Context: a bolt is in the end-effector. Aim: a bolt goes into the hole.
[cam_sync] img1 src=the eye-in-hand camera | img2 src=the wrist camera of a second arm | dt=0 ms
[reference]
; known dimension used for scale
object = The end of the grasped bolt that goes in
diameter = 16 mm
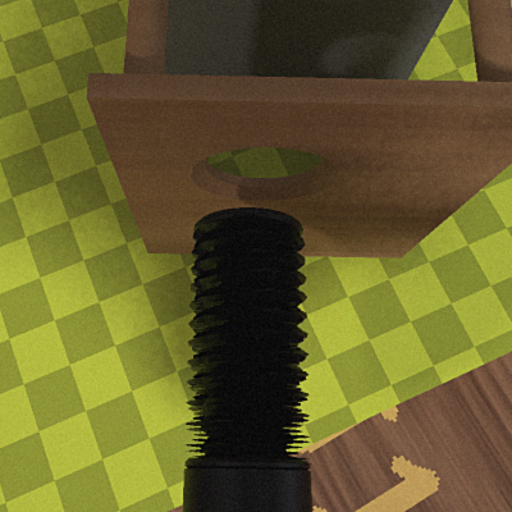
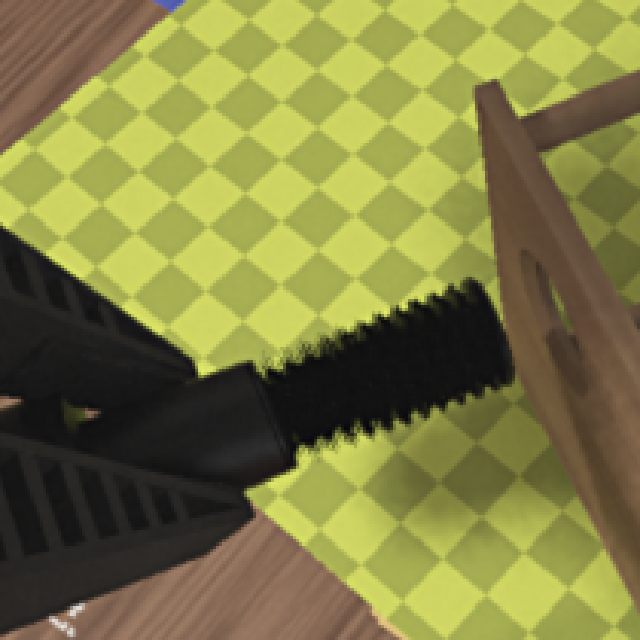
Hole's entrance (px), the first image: [264, 176]
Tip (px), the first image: [248, 226]
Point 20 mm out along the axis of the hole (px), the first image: [265, 314]
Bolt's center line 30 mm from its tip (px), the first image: [247, 453]
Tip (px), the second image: [492, 331]
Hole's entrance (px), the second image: [553, 324]
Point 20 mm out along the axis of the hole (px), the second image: [416, 382]
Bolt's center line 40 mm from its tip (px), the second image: [205, 440]
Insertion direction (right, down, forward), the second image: [0.91, -0.41, 0.12]
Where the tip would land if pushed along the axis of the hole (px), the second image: [545, 309]
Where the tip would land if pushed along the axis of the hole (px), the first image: [248, 175]
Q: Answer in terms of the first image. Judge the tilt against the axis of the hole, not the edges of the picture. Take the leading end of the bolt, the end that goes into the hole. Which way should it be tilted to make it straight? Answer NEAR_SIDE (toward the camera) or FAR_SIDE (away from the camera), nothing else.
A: NEAR_SIDE
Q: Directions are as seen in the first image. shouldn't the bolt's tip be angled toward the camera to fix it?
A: yes
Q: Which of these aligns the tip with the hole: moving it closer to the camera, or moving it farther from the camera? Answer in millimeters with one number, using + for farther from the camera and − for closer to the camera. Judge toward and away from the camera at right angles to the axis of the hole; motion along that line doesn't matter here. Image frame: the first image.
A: 0.6
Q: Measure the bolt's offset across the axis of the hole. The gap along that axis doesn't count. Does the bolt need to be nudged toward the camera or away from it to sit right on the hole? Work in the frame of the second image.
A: Toward it
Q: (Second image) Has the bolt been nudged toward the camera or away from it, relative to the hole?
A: Away from it
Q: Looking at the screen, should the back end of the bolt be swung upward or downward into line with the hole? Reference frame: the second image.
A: downward
